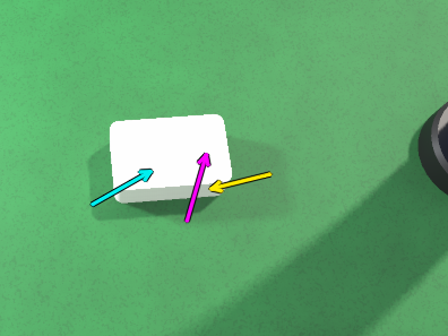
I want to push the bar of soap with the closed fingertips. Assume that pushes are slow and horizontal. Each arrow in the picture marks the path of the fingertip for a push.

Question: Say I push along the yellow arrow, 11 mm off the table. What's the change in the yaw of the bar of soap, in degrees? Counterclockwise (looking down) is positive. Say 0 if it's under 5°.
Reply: -14
